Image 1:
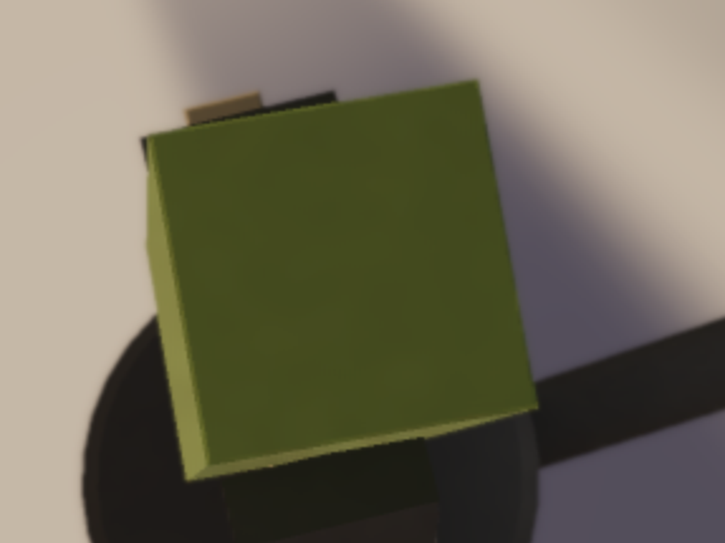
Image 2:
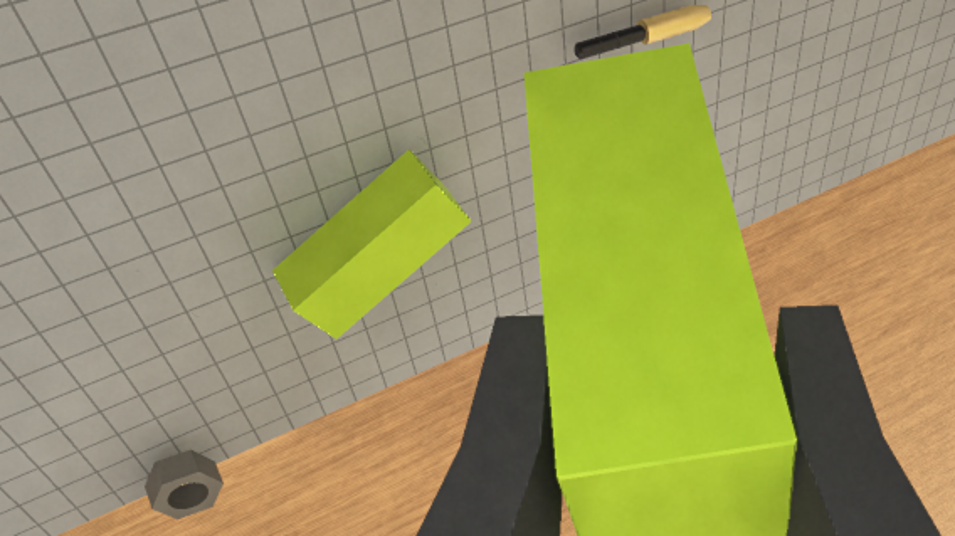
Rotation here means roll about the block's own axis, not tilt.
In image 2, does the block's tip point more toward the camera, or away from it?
Away
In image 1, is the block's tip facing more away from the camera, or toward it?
Toward
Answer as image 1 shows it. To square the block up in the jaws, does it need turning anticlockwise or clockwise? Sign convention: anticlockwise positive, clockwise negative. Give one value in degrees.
3
